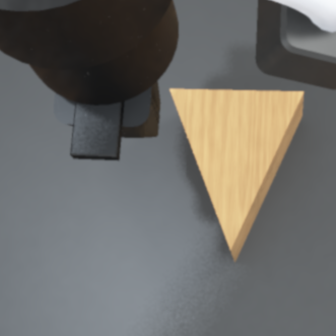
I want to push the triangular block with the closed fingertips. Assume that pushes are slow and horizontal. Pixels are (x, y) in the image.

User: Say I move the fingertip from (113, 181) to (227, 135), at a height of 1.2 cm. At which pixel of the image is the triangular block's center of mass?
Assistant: (236, 152)

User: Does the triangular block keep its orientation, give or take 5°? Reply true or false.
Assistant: false
